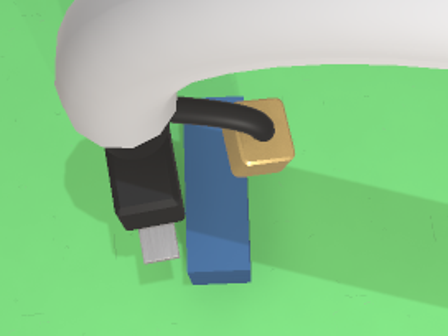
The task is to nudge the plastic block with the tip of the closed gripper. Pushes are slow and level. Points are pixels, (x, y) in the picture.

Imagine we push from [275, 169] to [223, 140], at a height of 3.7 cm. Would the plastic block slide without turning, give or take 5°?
No
